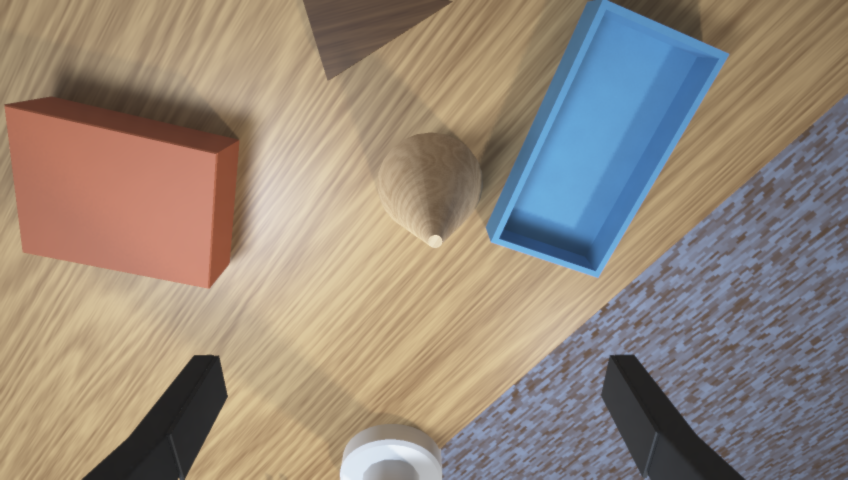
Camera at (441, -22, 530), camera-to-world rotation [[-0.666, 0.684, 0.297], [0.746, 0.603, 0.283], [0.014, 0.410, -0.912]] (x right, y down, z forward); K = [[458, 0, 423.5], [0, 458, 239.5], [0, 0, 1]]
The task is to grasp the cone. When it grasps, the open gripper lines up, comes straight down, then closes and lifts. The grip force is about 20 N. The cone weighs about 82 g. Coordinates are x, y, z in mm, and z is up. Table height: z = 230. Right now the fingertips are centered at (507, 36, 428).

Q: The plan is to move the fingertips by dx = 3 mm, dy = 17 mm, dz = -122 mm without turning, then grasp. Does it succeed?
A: Yes
